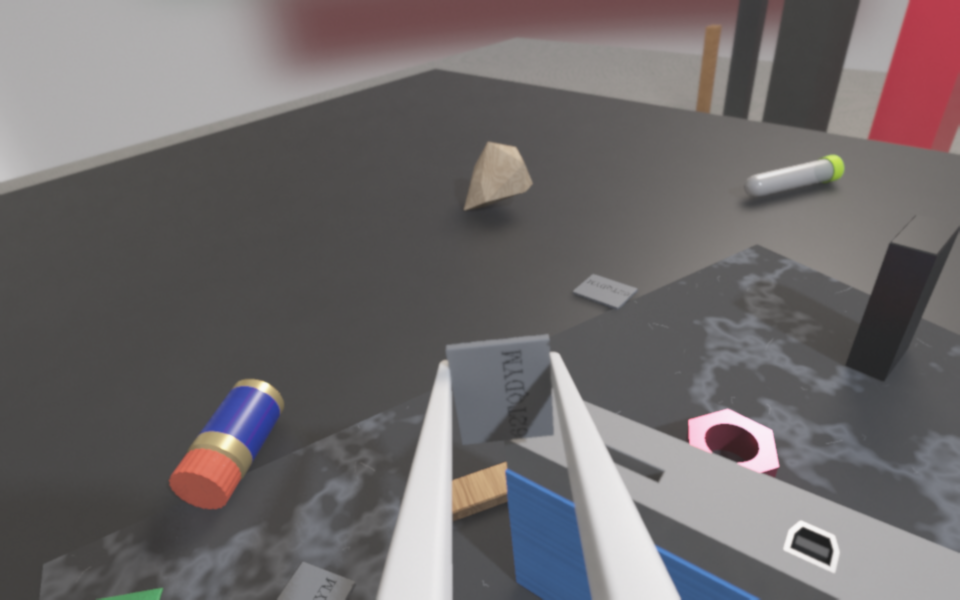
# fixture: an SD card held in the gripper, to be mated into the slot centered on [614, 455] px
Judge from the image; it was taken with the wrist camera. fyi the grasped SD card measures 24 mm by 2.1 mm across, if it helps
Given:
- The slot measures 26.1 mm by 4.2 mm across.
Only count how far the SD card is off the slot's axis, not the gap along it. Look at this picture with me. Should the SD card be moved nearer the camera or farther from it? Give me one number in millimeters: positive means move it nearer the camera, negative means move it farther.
-3 mm
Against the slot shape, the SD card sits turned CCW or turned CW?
CCW
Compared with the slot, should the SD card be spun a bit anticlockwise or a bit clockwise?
clockwise
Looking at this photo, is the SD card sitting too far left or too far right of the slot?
It's sitting too far left.
